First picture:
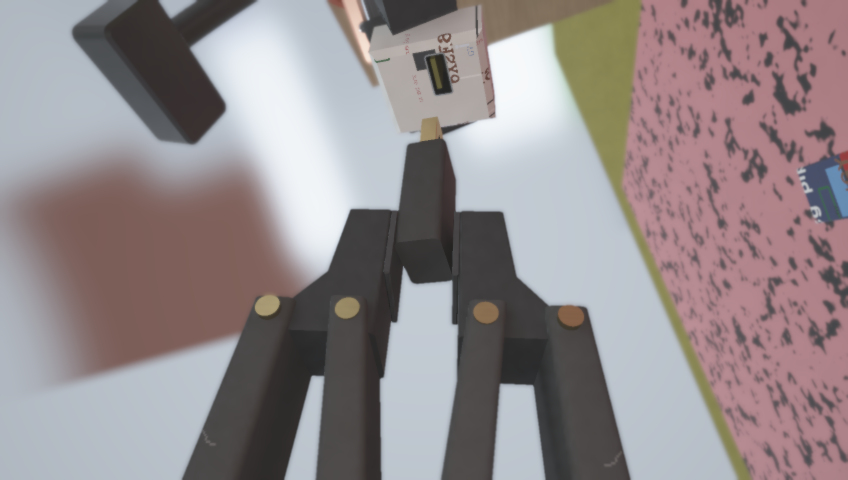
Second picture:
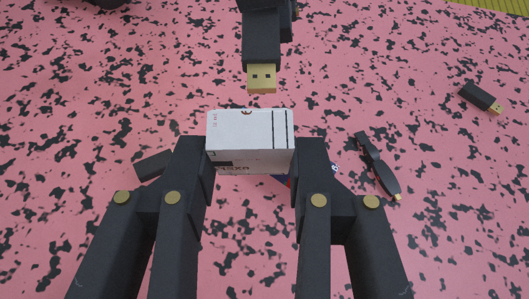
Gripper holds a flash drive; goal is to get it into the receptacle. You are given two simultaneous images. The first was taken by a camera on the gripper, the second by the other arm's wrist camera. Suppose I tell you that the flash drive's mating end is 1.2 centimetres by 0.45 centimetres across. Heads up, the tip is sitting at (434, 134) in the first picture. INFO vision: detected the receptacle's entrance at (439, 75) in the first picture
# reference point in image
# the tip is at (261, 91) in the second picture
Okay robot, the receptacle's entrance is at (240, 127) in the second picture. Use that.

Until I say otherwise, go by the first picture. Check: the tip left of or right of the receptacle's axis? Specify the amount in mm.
0 mm
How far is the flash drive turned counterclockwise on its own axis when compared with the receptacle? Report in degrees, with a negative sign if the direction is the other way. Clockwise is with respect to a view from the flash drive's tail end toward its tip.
0
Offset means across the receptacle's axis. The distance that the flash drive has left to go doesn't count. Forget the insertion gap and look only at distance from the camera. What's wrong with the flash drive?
Too far from the camera.
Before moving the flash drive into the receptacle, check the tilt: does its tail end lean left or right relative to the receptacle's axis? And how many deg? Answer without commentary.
0°
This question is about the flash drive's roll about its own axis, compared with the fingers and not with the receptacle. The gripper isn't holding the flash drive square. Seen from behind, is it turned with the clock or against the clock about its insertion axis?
It's turned against the clock.
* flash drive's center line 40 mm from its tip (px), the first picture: (426, 245)
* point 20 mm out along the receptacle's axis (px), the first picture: (435, 118)
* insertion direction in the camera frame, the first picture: [0.06, -0.77, 0.64]
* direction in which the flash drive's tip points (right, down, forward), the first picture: [0.06, -0.77, 0.64]
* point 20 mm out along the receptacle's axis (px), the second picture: (240, 84)
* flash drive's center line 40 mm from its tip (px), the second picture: (260, 14)
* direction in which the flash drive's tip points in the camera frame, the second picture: [0.02, 0.94, -0.34]
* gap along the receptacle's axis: 15 mm
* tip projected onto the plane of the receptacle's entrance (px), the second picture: (262, 124)
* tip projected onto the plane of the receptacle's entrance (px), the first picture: (437, 102)
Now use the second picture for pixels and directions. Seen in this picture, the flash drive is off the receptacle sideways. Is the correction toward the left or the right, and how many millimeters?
Toward the left, 9 mm
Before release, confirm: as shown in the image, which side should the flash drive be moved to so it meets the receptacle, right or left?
Left
